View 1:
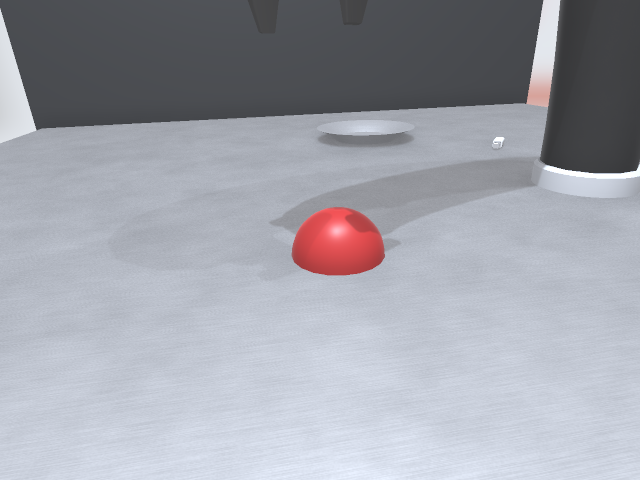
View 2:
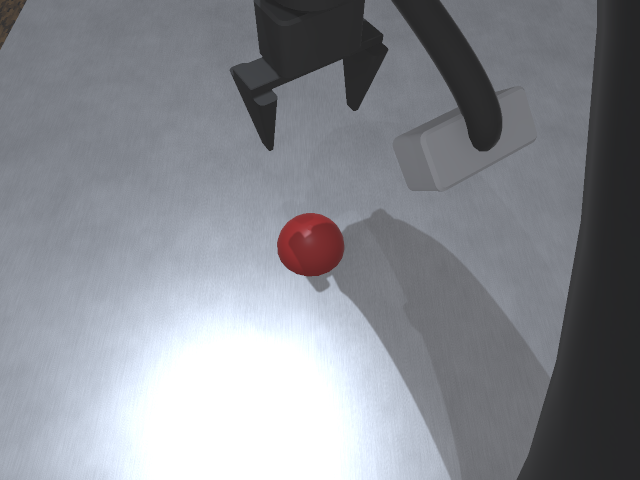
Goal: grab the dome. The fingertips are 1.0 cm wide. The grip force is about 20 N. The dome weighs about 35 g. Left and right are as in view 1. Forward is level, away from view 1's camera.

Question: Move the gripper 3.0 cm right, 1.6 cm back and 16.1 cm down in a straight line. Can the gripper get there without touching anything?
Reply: No.
